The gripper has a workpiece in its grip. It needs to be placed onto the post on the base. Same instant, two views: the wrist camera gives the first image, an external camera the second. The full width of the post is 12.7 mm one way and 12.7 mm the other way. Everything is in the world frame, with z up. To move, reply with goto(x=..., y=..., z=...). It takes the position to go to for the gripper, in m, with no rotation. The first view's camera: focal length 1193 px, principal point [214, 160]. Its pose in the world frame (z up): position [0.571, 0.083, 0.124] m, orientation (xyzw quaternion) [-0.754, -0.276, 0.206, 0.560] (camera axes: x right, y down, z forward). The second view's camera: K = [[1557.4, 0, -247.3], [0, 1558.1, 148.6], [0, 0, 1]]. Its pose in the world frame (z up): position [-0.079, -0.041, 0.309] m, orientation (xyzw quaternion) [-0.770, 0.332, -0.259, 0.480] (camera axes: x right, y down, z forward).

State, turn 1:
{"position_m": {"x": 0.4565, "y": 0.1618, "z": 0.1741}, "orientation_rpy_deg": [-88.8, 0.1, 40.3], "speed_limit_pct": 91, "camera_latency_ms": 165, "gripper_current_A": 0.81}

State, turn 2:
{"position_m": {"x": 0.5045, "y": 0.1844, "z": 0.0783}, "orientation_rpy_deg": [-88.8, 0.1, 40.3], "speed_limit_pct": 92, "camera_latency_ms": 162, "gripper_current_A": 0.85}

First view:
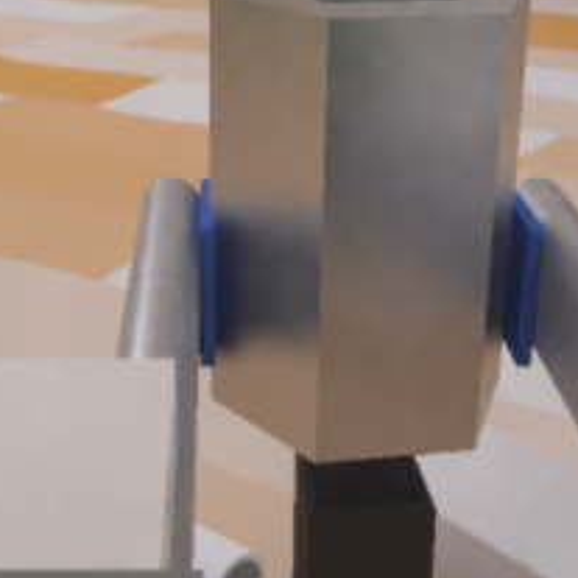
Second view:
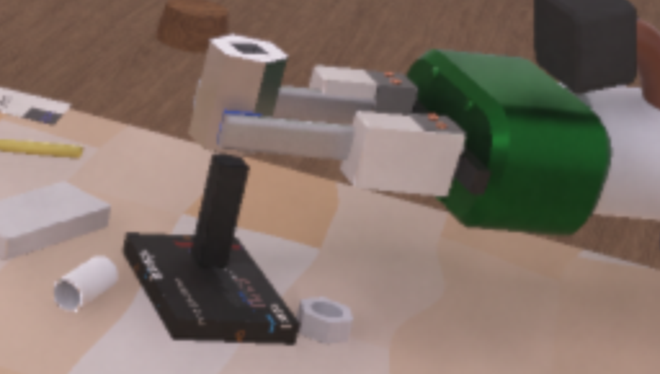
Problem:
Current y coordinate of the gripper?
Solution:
0.1844
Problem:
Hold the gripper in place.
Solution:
goto(x=0.5045, y=0.1844, z=0.0783)
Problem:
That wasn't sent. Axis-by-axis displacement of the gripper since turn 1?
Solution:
{"x": 0.0480, "y": 0.0226, "z": -0.0958}
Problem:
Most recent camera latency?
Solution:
162 ms
